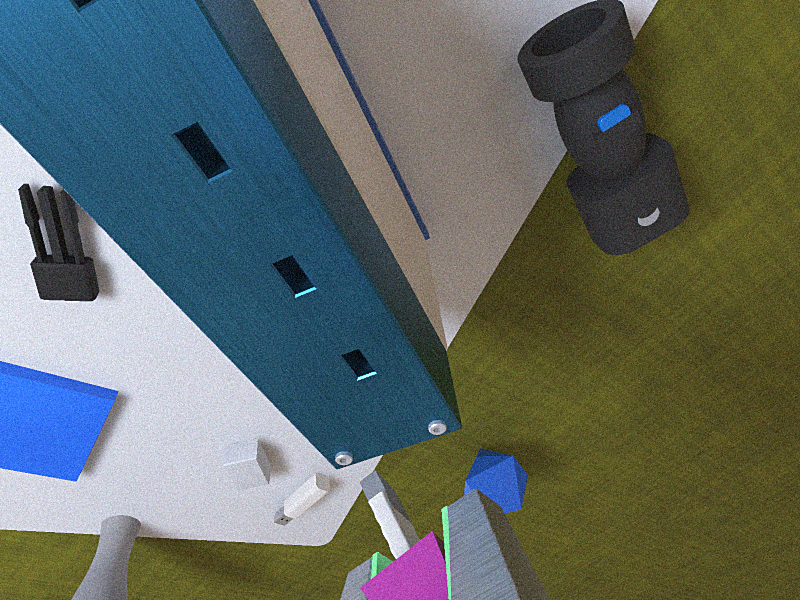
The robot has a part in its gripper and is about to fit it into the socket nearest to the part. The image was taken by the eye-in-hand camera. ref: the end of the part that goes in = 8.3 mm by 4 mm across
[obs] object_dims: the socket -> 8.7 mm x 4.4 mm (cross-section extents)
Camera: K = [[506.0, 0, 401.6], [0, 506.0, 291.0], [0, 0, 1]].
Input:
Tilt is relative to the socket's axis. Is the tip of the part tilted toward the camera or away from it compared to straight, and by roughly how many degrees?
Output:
Away from the camera, 9°

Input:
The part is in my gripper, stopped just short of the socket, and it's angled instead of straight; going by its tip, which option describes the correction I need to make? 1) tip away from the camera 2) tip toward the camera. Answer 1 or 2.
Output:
2

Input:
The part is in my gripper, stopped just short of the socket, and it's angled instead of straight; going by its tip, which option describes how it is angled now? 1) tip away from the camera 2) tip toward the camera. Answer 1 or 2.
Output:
1

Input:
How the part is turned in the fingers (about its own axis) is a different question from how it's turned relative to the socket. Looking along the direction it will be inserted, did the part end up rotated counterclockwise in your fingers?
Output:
No

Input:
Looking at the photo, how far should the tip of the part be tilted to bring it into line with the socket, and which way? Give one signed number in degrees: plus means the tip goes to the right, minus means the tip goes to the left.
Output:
20°

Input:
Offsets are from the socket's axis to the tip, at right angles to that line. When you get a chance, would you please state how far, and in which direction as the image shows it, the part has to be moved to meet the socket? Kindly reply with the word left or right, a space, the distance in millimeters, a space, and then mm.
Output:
left 3.2 mm

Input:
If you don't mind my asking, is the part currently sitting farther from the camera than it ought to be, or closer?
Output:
farther

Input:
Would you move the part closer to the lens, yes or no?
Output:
Yes
